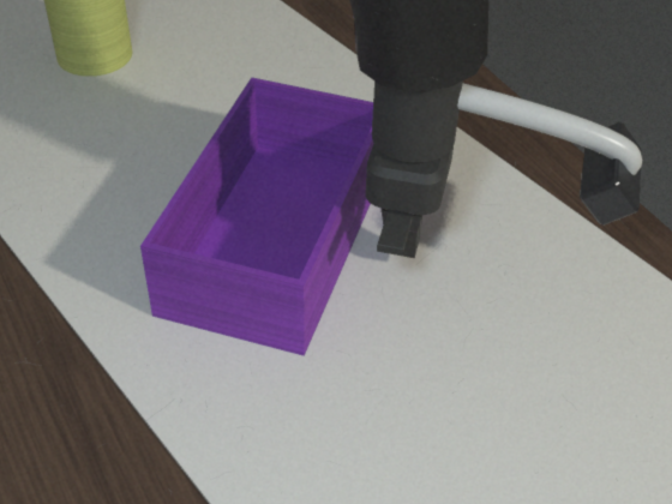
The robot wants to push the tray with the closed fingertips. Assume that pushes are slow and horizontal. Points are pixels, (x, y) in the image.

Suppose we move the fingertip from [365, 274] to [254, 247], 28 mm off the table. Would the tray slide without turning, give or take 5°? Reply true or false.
false

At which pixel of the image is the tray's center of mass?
[276, 214]

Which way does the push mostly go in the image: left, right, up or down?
left
